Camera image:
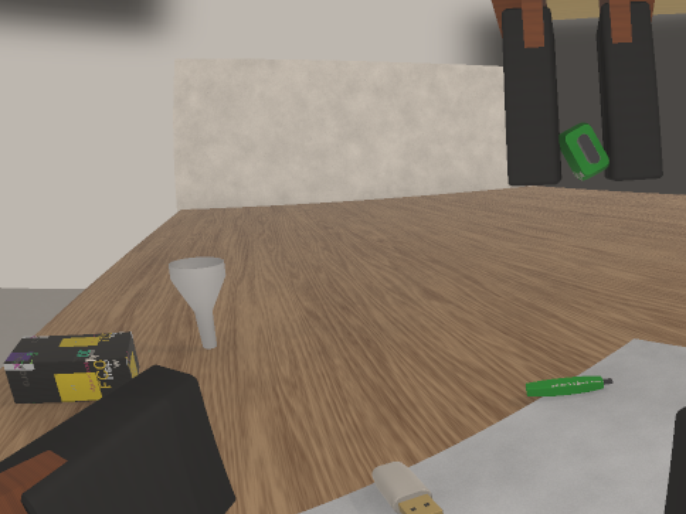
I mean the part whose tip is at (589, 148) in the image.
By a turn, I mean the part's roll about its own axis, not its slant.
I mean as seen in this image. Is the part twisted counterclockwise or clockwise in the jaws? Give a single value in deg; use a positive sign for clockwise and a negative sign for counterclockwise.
-26.0
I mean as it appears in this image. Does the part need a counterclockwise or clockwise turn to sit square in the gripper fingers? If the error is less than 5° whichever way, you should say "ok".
clockwise
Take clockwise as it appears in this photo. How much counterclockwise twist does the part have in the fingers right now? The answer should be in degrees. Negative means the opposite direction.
26.0
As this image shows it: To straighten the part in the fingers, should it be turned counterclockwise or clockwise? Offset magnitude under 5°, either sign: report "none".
clockwise
